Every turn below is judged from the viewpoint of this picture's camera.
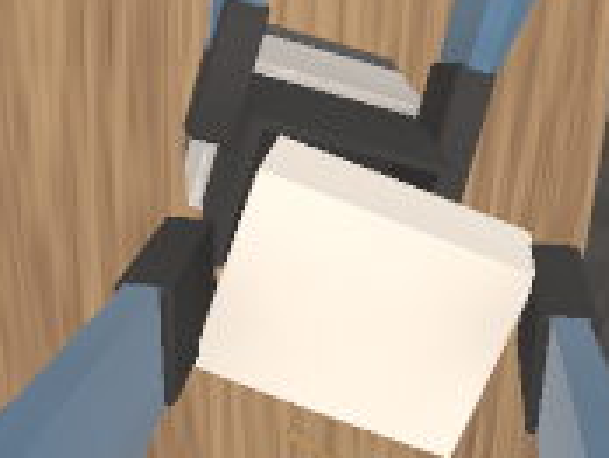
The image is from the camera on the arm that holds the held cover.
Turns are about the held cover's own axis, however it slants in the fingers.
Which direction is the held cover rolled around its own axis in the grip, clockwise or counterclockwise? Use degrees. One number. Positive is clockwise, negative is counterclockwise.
+18
